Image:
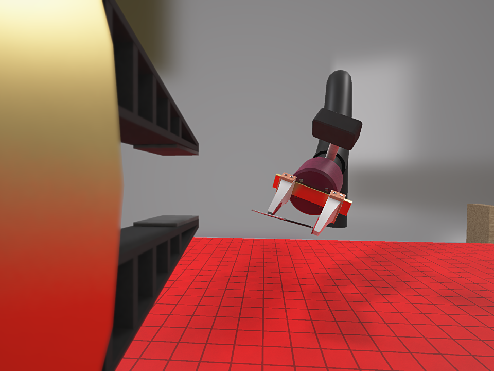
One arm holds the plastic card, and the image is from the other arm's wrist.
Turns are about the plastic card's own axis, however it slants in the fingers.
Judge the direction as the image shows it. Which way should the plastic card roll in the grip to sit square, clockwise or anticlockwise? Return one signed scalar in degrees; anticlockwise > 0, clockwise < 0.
-7

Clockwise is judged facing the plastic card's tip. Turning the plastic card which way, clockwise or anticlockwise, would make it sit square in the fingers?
Clockwise

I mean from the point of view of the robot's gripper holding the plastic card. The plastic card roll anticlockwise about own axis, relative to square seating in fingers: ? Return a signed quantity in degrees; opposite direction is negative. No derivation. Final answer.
-7

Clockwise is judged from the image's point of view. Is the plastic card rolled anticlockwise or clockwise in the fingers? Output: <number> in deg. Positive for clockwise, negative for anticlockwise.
-7
